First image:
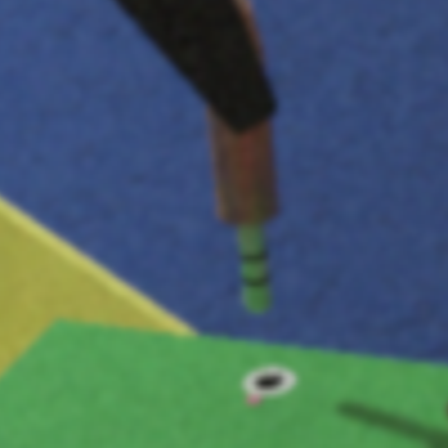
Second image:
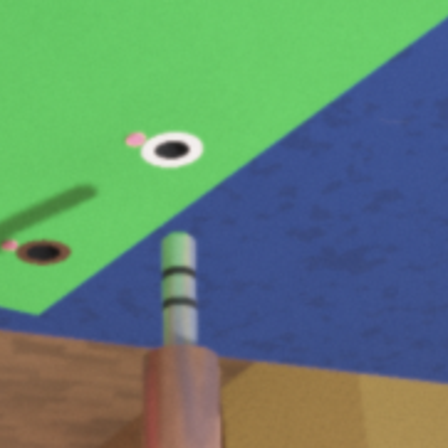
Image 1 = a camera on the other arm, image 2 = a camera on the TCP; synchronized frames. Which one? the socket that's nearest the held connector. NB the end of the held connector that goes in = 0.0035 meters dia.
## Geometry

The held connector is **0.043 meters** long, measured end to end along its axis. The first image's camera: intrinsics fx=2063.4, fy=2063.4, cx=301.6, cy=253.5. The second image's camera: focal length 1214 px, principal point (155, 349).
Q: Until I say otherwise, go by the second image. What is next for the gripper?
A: Tilt the held connector's rear end 3 degrees to the right, pivoting on its tip. Then slide it straight in.
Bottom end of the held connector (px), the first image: (259, 307)
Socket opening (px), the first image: (269, 381)
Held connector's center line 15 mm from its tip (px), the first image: (248, 204)
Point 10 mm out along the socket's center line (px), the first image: (260, 314)
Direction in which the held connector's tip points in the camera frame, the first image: [0.08, 0.86, 0.50]
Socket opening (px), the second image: (172, 149)
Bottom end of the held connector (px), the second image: (178, 237)
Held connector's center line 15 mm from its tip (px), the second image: (180, 368)
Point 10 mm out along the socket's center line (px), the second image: (177, 229)
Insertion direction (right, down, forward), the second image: [-0.06, -0.92, 0.39]
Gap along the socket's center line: 11 mm
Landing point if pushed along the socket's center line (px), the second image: (172, 149)
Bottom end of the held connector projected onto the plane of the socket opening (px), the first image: (269, 381)
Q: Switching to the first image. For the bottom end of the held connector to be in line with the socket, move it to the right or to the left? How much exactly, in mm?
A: 0 mm
